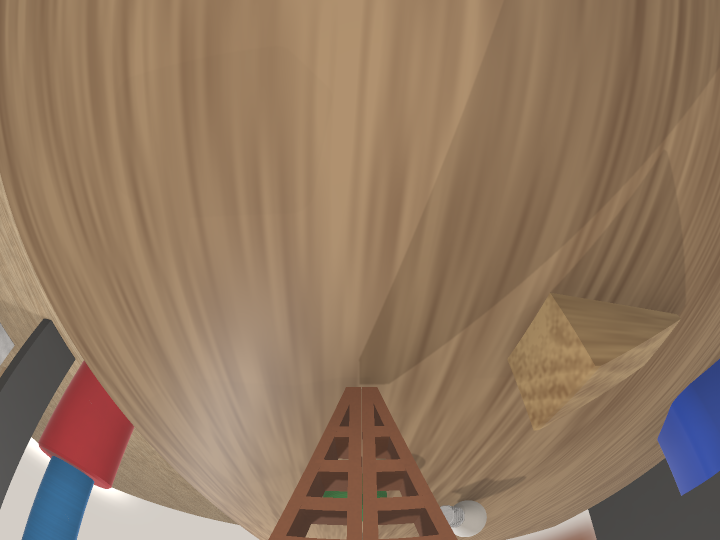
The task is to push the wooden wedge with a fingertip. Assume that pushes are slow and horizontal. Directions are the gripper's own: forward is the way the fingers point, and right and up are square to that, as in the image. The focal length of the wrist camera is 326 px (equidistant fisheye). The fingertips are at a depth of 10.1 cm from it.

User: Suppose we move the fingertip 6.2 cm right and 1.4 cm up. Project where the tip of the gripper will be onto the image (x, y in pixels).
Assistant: (547, 360)

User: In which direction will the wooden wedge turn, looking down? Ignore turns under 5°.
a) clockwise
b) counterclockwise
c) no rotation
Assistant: c
